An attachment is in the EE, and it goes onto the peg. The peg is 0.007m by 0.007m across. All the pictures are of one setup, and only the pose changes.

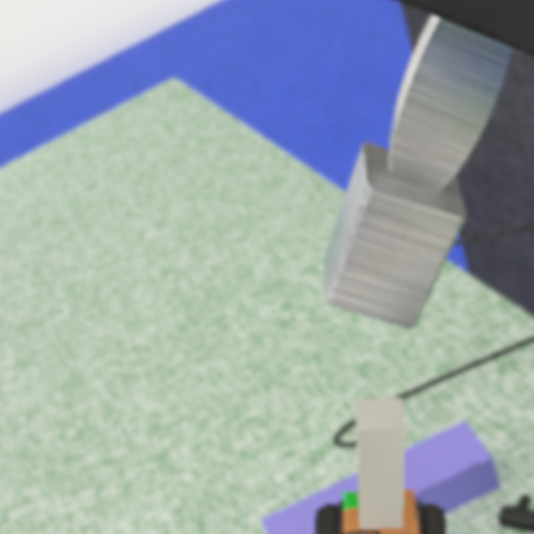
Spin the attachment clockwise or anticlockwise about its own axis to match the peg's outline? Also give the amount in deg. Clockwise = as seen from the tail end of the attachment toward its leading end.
0.0°
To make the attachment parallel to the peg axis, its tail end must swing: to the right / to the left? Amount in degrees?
Left, 20.6°
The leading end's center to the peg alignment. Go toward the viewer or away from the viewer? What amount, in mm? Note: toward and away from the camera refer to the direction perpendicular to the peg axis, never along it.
Toward, 4 mm
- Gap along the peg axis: 18 mm

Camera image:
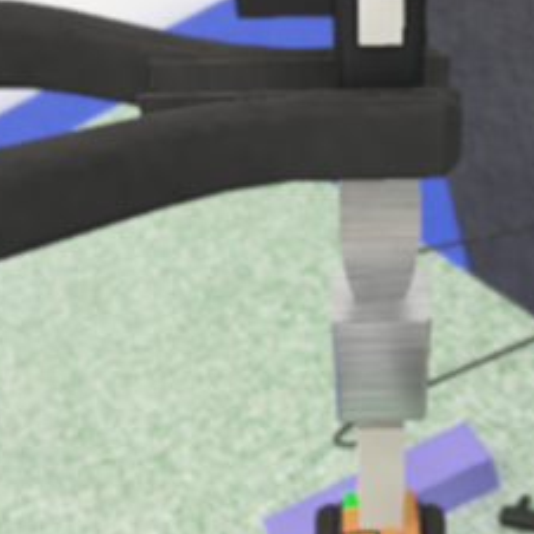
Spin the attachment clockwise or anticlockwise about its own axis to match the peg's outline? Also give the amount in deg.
0.0°
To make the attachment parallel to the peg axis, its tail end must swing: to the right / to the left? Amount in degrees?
0.0°
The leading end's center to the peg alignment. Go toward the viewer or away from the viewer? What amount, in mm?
0 mm
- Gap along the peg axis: 3 mm

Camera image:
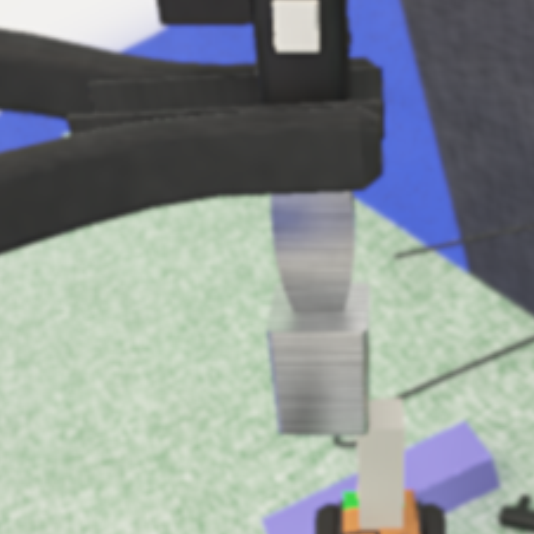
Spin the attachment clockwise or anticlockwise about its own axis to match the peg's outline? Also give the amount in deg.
Anticlockwise, 3.8°
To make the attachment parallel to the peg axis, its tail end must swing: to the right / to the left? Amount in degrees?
Right, 0.1°
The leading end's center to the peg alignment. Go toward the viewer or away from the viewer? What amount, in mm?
Away, 2 mm
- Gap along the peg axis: 3 mm
